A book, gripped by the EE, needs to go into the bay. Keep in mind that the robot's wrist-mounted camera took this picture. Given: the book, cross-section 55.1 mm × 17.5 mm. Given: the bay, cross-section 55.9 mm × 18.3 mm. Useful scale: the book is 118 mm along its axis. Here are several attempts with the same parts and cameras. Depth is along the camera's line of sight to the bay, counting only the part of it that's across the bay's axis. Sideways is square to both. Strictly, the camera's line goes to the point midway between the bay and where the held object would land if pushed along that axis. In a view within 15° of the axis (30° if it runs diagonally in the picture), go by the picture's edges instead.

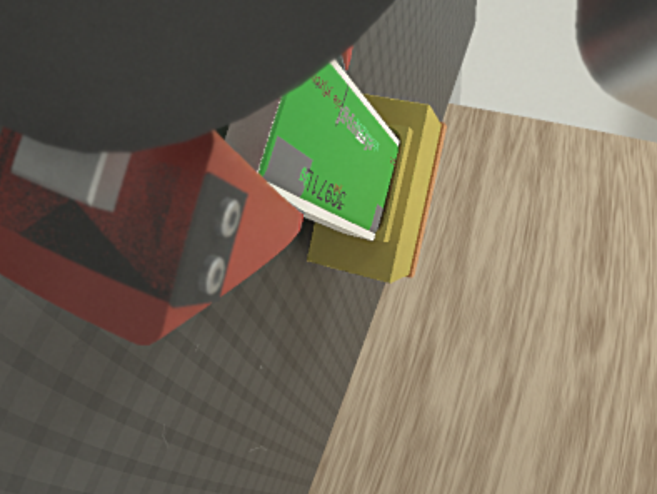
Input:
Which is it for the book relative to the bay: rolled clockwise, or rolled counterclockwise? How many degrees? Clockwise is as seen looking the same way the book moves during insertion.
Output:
0.0 degrees

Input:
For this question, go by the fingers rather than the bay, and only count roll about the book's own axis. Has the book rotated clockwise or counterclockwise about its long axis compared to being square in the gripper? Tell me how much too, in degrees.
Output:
0.0 degrees

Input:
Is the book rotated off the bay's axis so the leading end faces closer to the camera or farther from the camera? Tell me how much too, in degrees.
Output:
5.4 degrees closer

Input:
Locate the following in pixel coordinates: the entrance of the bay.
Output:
[374, 179]

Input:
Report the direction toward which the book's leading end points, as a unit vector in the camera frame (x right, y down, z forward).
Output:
[0.24, 0.29, 0.93]

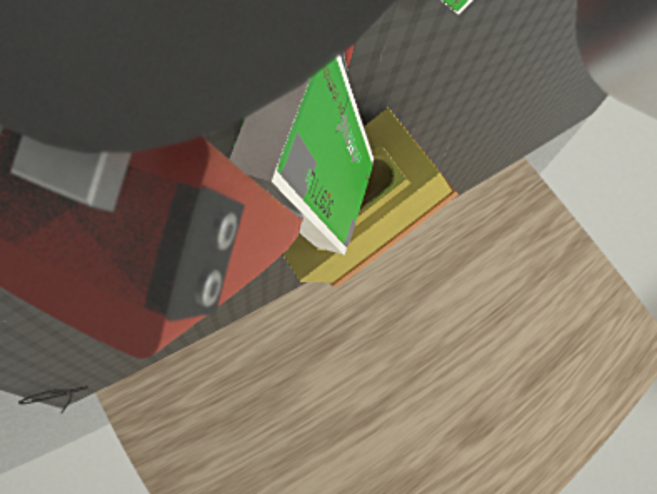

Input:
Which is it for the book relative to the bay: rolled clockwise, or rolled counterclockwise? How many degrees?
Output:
39.7 degrees counterclockwise

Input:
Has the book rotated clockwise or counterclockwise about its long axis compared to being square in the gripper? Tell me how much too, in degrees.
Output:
0.2 degrees clockwise

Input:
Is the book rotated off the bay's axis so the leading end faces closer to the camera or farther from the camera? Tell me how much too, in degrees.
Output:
4.5 degrees farther

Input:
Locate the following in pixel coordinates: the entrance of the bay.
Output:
[348, 196]

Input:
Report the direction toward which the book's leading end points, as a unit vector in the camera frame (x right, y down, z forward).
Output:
[0.06, 0.37, 0.93]

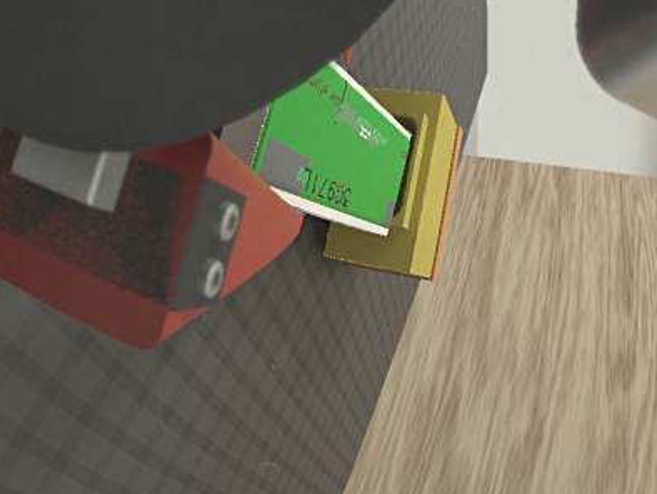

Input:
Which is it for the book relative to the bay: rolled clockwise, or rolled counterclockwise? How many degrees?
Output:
3.3 degrees clockwise

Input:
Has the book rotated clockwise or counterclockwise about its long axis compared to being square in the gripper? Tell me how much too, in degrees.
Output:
0.1 degrees clockwise

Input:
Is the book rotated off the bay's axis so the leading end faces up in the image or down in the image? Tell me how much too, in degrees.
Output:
1.2 degrees up

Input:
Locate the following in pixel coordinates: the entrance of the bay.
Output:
[391, 164]

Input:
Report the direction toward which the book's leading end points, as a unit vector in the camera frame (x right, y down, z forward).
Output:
[0.32, 0.26, 0.91]

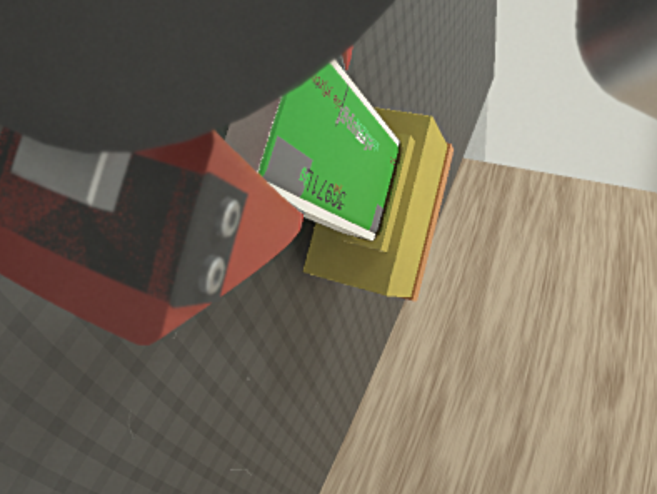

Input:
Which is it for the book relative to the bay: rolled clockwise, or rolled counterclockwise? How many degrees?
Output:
0.0 degrees

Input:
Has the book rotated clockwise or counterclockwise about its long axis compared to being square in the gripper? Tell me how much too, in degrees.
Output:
0.0 degrees

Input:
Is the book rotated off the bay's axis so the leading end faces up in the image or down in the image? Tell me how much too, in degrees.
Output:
0.0 degrees

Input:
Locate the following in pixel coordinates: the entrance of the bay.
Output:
[373, 187]

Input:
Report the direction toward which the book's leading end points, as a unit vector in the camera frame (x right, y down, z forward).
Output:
[0.24, 0.29, 0.93]

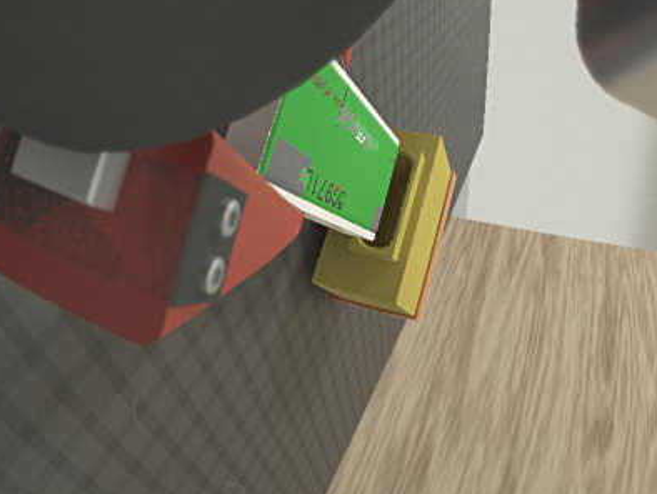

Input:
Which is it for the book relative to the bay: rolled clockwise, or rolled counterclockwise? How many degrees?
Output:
1.0 degrees clockwise

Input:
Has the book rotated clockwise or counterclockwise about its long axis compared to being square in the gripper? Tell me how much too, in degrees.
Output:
0.0 degrees

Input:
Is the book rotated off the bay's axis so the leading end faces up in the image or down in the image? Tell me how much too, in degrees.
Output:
8.3 degrees up

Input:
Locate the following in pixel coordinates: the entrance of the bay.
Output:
[385, 198]

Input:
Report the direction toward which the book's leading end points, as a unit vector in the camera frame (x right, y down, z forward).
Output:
[0.24, 0.29, 0.93]

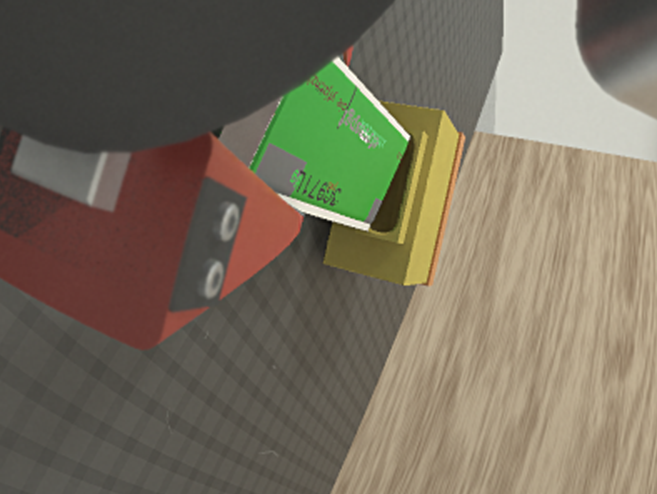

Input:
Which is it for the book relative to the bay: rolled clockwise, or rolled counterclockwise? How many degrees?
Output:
11.3 degrees clockwise

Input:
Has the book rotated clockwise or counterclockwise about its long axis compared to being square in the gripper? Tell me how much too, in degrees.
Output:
11.3 degrees clockwise

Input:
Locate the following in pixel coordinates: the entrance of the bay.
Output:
[389, 181]

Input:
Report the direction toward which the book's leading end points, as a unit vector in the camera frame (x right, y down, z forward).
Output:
[0.26, 0.24, 0.94]

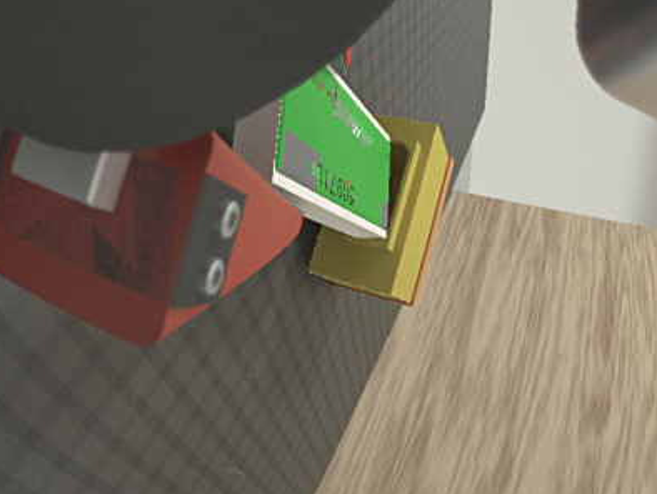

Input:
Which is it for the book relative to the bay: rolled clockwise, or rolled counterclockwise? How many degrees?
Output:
13.1 degrees counterclockwise

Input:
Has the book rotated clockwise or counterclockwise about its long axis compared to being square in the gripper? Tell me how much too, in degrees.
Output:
13.1 degrees counterclockwise

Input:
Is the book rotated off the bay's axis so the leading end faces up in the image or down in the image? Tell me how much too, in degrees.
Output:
4.7 degrees up

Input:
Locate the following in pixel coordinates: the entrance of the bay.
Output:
[381, 188]

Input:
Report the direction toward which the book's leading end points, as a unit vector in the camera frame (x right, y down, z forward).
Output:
[0.24, 0.29, 0.93]

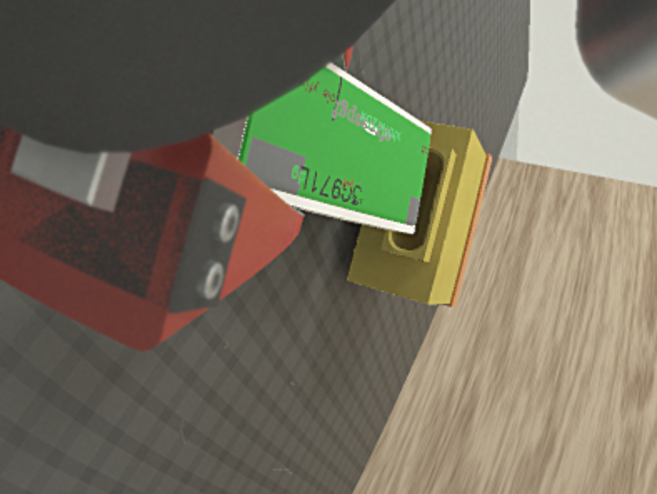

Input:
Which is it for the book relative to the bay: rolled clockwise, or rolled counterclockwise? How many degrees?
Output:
3.9 degrees counterclockwise

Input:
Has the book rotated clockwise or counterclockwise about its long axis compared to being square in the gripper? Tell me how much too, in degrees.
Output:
2.1 degrees counterclockwise

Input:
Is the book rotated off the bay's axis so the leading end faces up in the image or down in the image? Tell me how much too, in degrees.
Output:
0.9 degrees up

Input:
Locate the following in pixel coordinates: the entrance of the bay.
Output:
[416, 199]

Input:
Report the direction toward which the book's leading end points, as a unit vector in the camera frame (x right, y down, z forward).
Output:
[0.48, 0.25, 0.84]
